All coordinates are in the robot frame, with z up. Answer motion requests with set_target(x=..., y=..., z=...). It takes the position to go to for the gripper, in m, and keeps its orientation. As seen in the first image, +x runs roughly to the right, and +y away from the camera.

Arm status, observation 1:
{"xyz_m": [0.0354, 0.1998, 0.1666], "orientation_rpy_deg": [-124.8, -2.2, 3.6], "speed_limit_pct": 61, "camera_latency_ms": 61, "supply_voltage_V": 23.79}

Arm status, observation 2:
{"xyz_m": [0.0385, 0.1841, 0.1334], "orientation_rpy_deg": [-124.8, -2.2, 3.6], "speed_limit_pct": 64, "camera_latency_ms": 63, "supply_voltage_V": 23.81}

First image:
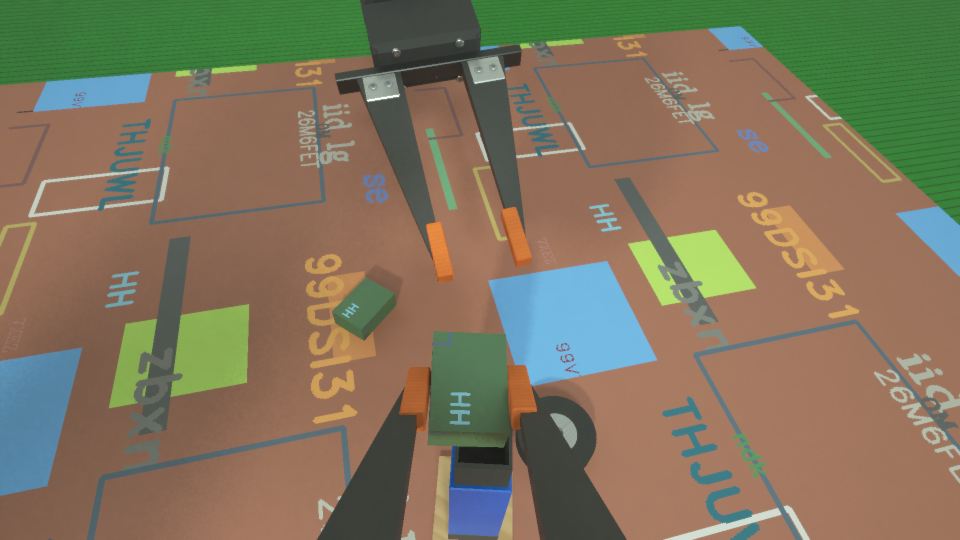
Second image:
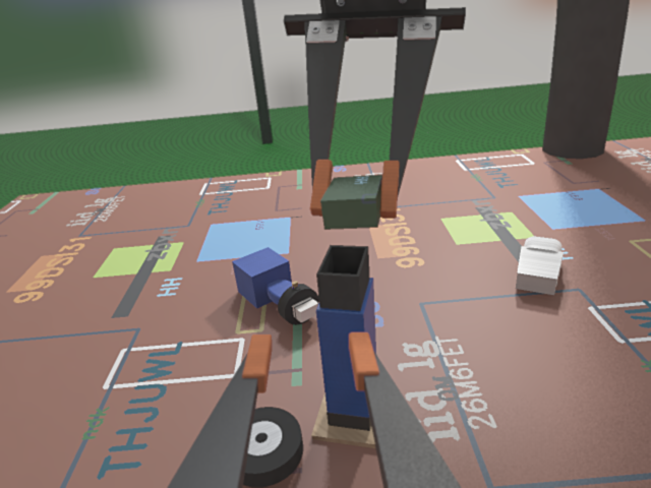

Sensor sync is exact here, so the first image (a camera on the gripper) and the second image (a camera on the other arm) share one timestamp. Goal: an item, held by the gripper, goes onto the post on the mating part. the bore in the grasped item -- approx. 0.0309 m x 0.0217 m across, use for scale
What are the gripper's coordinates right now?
[0.0385, 0.1841, 0.1334]
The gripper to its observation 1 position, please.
set_target(x=0.0354, y=0.1998, z=0.1666)
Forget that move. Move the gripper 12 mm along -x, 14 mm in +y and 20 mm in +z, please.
set_target(x=0.0265, y=0.1981, z=0.1534)
